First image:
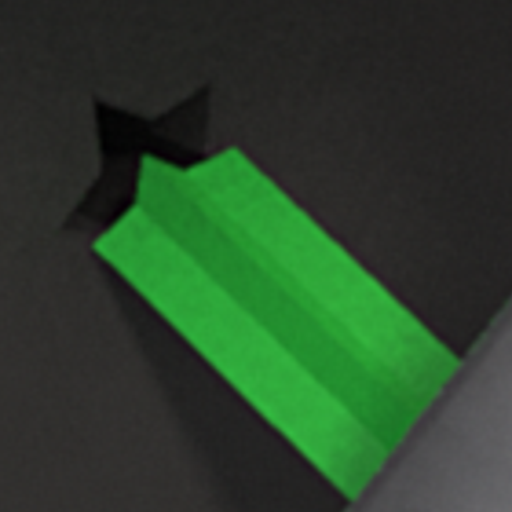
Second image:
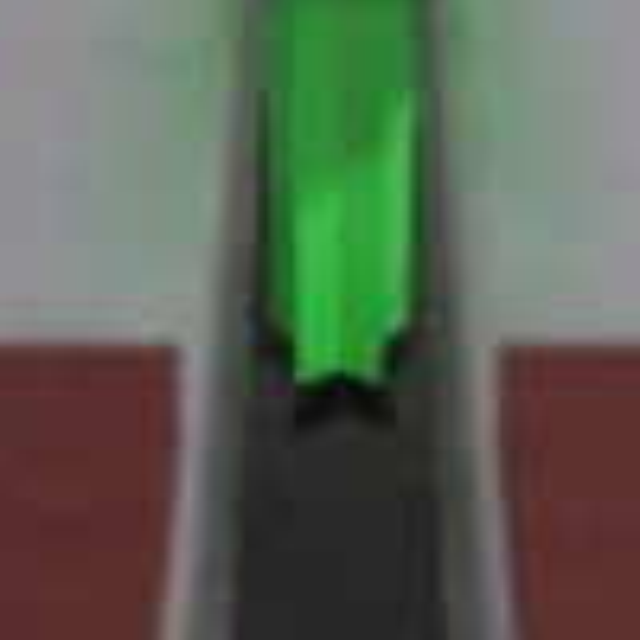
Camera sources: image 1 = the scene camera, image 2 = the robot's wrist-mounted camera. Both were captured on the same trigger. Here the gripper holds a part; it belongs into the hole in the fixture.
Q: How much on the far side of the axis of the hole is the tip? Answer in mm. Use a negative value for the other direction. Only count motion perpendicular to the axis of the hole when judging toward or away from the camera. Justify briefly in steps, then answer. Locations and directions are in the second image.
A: The second image: tip at (339, 338), hole at (339, 365)
The first image: tip at (173, 215), hole at (157, 183)
Let g be the gap along the axis, d the offset away from the second image's camera, and s the offset to the right in the second image
s ≈ -0.1 mm
In the second image it looks 1.6 mm out along the axis: 0.37 g + 0.93 d = 1.6
In the first image it looks 1.2 mm out along the axis: 0.59 g + 0.28 d - 0.76 s = 1.2
Solving: g = 1.3 mm, d = 1.2 mm
=> 1.2
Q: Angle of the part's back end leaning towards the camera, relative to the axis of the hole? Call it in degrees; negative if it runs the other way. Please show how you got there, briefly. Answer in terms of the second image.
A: If it were straight, the part would be seen about 22° from end-on
It's seen about 39° from end-on
Its back end leans 39 - 22 = 17° further from the camera, so its tip points nearer to the camera
=> -17
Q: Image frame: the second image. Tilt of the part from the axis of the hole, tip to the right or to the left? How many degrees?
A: 3° right
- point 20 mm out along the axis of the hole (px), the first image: (405, 298)
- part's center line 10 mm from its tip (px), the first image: (291, 329)
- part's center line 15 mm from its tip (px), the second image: (340, 172)
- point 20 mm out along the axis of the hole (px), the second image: (351, 230)
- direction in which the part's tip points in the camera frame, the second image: [-0.01, 0.79, 0.62]
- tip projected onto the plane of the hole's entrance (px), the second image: (339, 346)
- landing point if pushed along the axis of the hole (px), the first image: (157, 207)
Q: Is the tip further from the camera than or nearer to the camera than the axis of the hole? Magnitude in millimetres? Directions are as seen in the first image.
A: 0.5 mm further
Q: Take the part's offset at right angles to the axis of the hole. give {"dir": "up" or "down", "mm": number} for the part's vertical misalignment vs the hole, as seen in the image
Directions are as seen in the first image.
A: {"dir": "down", "mm": 1.1}
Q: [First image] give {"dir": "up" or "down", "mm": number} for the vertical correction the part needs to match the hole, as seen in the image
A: {"dir": "up", "mm": 1.1}
